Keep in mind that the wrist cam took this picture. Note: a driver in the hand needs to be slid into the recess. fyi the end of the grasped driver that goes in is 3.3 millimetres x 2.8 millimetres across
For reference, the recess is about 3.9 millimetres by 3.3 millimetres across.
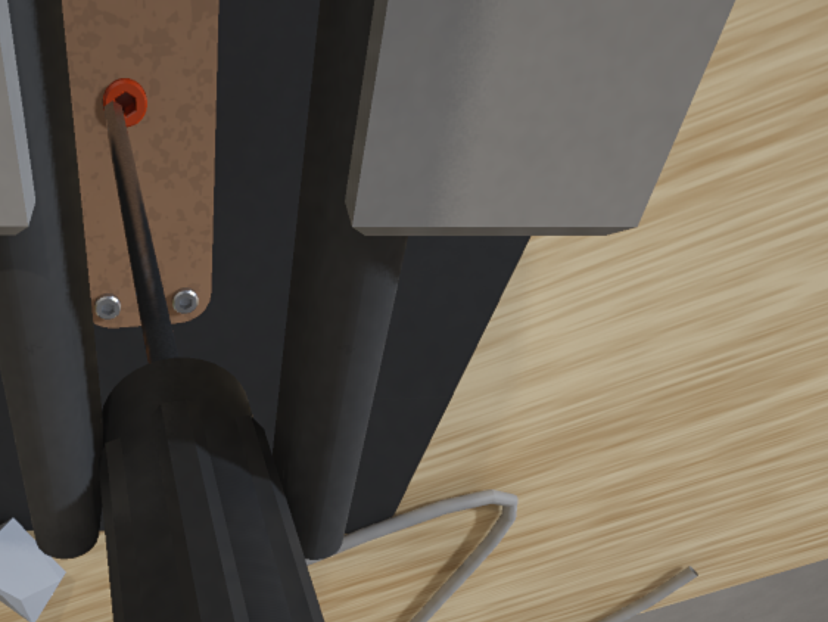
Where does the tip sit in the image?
[113, 110]
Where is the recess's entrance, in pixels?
[125, 104]
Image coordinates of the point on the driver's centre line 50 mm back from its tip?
[144, 267]
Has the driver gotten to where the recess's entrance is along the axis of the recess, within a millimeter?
no
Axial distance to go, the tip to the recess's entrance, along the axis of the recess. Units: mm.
5.3 mm
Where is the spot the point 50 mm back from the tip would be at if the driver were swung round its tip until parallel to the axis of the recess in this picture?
[144, 267]
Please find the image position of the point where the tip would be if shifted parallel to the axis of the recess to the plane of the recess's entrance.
[110, 98]
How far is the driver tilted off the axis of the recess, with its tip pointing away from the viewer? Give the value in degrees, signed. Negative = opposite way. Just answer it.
0.0
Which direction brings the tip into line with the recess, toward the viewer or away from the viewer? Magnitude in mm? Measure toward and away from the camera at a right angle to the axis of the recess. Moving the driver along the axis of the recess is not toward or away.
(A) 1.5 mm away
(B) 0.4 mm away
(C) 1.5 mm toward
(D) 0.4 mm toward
A
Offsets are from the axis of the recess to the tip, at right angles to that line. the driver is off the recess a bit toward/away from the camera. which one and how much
toward, 1.5 mm
